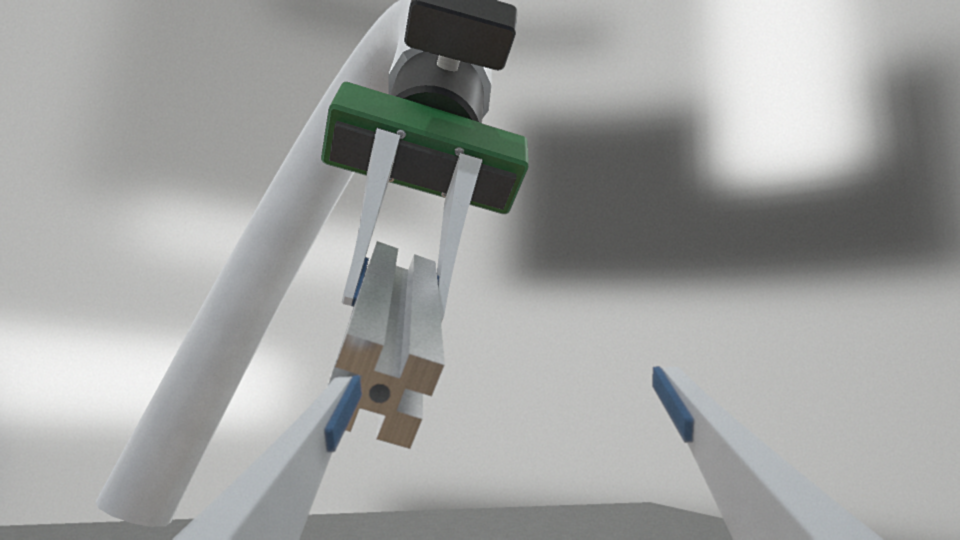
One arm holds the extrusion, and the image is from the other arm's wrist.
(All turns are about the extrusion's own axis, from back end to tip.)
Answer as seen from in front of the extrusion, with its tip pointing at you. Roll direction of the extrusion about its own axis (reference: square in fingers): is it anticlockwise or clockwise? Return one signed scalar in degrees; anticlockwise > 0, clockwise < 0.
-5
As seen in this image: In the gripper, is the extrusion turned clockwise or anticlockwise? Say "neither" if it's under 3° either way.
Clockwise
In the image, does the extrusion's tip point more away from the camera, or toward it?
Toward
